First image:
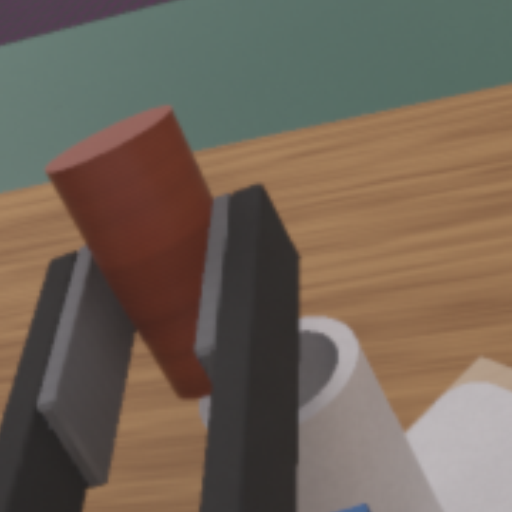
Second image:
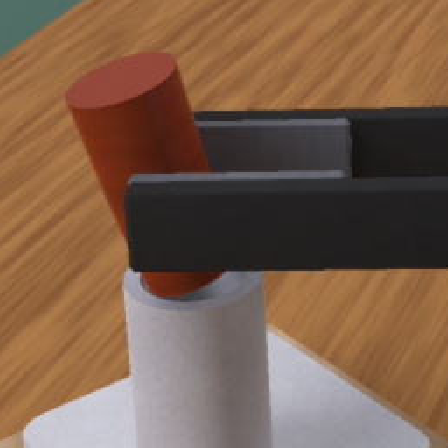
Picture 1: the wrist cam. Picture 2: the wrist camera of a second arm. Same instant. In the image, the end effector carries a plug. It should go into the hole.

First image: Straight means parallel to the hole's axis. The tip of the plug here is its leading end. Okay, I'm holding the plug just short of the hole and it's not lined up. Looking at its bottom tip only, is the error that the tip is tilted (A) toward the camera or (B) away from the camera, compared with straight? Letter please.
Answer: A

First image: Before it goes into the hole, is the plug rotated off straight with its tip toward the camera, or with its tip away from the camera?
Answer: It's rotated with its tip toward the camera.

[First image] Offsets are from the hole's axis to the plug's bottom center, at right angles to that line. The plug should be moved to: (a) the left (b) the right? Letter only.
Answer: b
